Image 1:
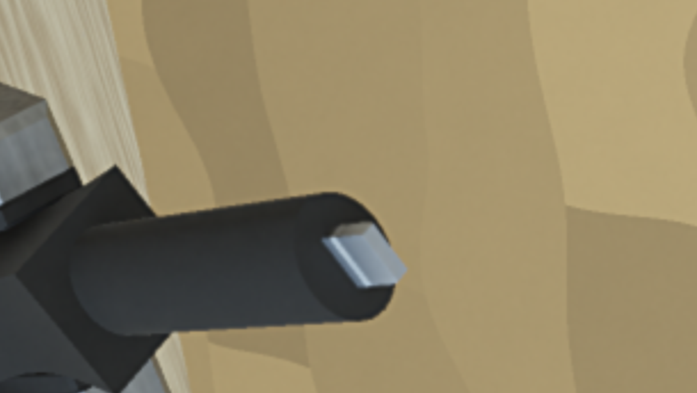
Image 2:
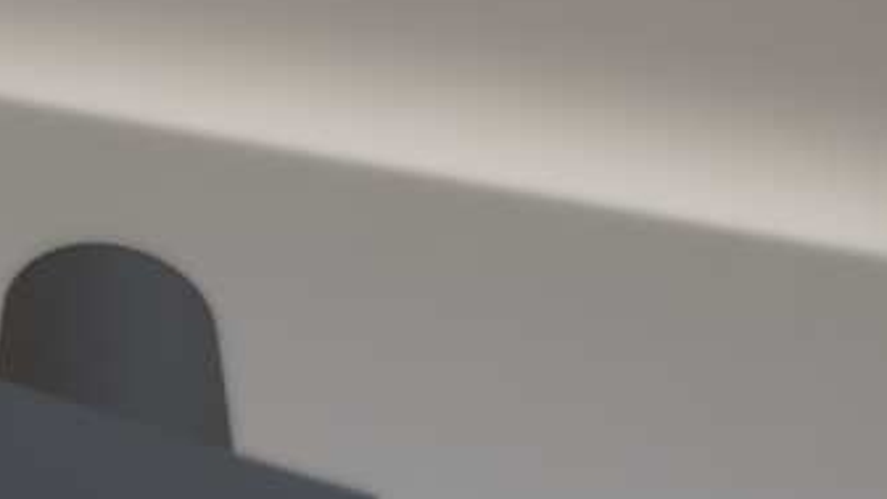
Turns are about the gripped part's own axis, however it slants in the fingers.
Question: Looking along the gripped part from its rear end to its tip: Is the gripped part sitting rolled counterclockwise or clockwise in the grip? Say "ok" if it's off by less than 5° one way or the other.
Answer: Clockwise
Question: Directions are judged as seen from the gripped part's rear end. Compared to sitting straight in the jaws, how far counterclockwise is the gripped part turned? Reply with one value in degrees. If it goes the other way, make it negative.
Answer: -17
